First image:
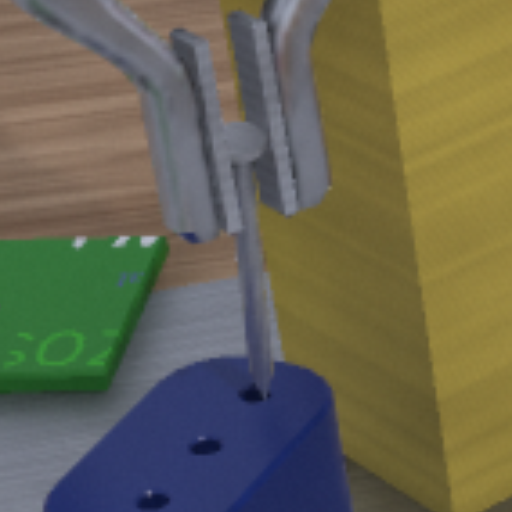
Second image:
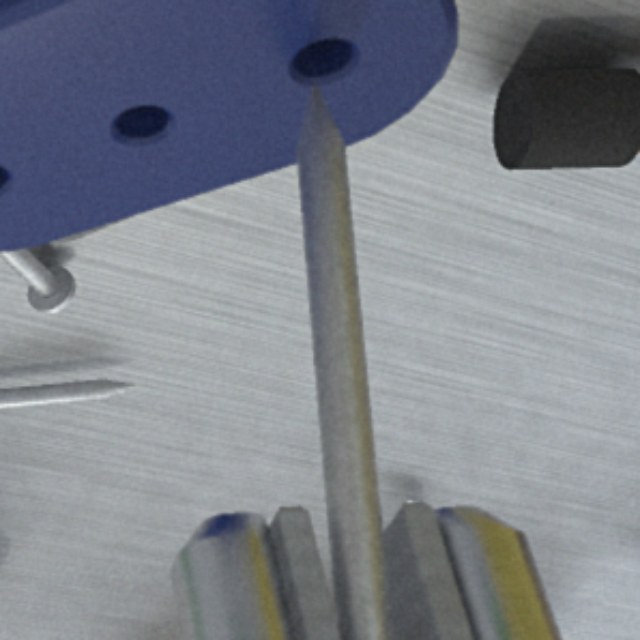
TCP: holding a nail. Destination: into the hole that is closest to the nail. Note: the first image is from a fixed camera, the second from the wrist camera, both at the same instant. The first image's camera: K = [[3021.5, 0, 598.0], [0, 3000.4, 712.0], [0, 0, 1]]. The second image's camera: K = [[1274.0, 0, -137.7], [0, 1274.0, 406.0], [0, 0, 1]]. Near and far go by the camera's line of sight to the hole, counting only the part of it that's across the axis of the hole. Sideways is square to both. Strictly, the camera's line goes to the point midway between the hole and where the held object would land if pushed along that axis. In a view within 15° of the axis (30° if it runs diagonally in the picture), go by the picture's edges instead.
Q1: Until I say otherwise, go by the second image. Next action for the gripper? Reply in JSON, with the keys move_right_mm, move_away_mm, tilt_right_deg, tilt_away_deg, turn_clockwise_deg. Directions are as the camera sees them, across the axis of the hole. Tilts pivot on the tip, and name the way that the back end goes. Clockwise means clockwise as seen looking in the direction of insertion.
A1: {"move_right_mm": 0.8, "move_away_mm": -2.0, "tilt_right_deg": 4, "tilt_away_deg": -9, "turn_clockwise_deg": 0}
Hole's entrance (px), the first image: [256, 392]
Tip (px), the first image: [264, 398]
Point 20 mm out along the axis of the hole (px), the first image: [229, 249]
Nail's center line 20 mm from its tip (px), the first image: [250, 268]
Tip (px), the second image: [314, 87]
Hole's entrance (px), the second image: [323, 62]
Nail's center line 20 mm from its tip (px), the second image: [341, 378]
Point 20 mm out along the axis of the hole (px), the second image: [375, 333]
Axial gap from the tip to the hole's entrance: 0.000 m
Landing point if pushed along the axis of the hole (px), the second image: [314, 85]
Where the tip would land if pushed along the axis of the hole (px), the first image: [264, 399]
